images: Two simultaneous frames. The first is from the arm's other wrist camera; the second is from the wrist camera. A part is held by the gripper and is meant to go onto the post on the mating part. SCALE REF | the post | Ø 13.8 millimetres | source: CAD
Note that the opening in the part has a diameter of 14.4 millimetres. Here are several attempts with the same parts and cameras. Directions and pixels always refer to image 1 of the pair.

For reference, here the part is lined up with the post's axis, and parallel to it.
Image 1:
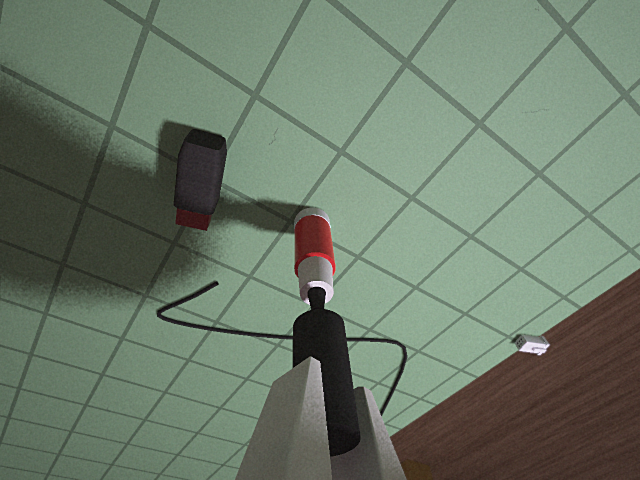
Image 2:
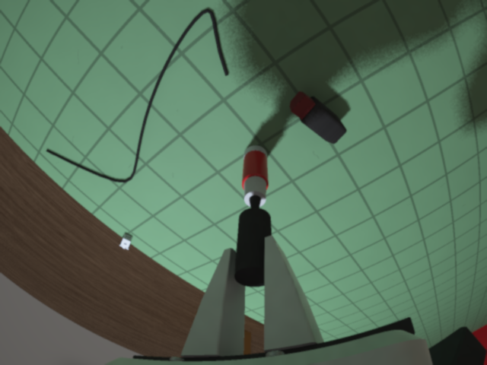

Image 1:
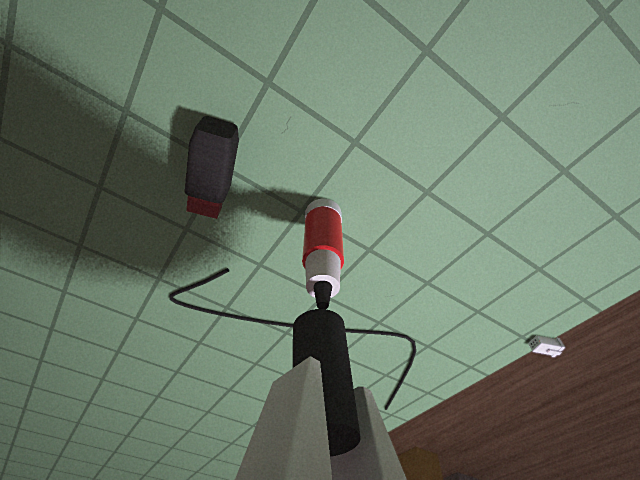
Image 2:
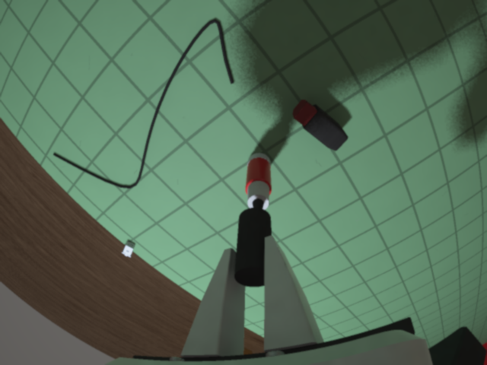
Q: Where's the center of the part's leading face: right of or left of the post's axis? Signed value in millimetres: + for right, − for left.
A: -1.3
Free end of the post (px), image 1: (322, 305)
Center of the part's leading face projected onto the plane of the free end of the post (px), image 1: (319, 309)
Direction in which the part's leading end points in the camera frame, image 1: [-0.05, -0.58, 0.82]
